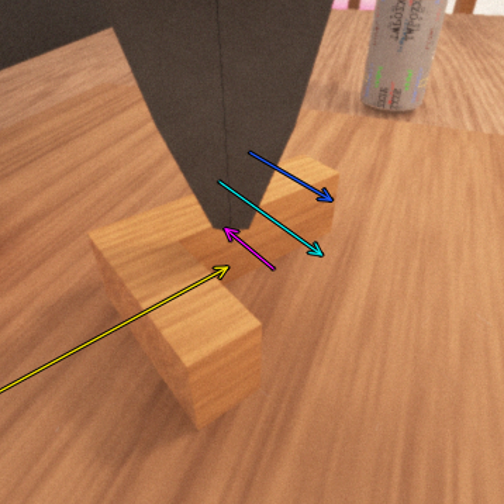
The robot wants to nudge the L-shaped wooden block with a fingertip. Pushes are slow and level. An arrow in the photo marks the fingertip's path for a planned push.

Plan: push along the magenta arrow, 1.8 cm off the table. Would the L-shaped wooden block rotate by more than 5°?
Yes
